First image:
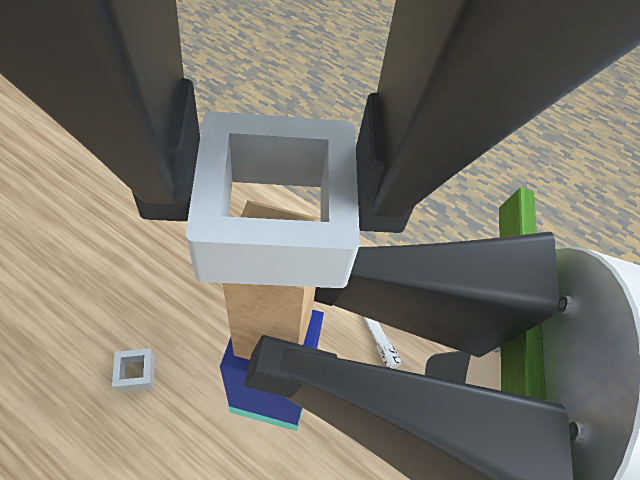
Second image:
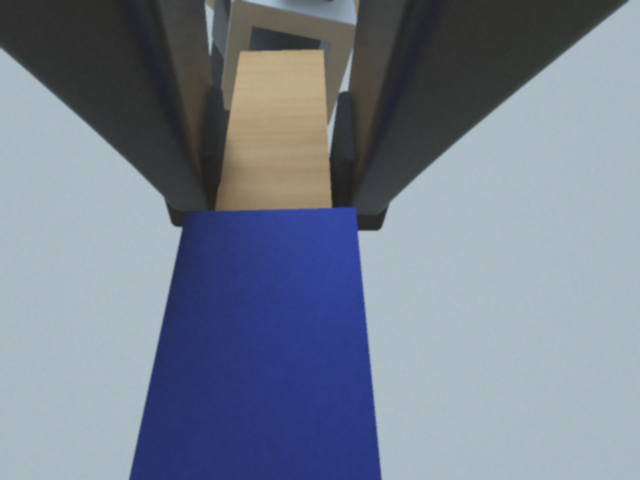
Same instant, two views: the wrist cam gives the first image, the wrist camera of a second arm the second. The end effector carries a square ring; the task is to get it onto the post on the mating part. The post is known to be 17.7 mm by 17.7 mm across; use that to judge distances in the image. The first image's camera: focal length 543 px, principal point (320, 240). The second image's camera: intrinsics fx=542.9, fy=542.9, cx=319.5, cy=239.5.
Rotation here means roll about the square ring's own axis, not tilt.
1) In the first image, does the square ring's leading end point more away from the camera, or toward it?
Away
